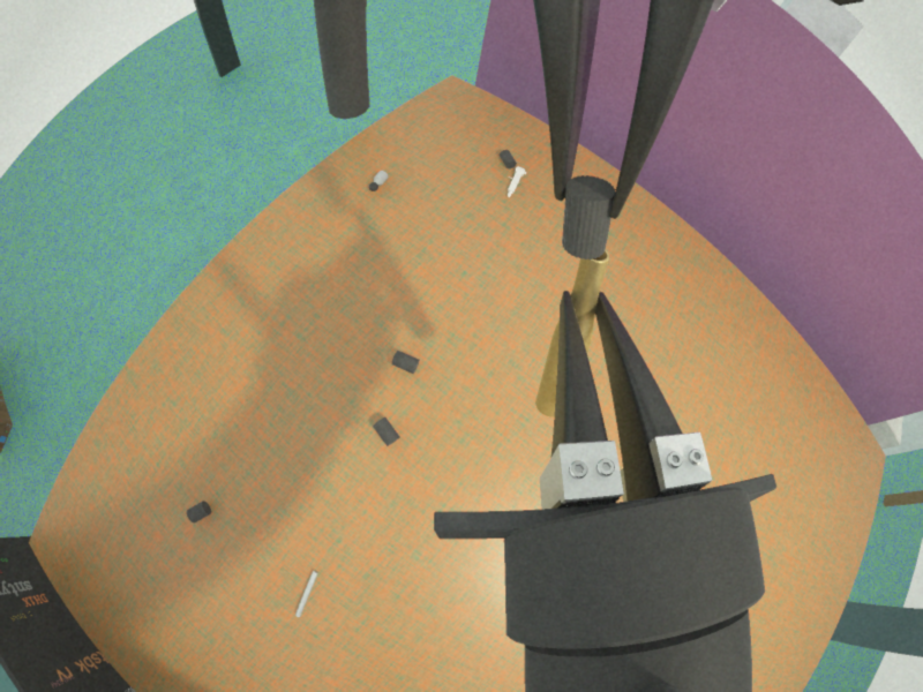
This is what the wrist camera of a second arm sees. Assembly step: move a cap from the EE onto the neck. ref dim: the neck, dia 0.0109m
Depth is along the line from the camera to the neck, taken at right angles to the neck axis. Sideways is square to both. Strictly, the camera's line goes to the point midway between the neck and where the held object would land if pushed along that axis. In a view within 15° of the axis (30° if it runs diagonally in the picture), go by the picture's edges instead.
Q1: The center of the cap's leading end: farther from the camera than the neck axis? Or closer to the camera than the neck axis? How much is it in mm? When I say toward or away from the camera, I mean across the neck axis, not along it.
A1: Closer, 6.3 mm
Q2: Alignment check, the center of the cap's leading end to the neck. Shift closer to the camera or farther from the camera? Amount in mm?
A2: Farther, 6.3 mm
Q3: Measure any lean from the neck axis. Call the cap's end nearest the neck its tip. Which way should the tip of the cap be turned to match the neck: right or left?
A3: Left
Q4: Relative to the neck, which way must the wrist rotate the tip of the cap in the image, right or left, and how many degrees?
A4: Left, 4 degrees
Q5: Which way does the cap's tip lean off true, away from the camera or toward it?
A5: Away
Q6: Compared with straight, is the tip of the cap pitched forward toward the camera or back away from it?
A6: The tip is pitched back away from the camera.
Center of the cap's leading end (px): (583, 244)
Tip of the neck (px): (596, 253)
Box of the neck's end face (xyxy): [582, 244, 609, 262]
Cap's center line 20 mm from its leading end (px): (589, 198)
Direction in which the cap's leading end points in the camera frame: [0.11, 0.58, 0.81]
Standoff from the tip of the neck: 6.7 mm
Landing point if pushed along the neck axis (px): (580, 258)
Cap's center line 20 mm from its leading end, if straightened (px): (594, 196)
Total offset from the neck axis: 8.2 mm
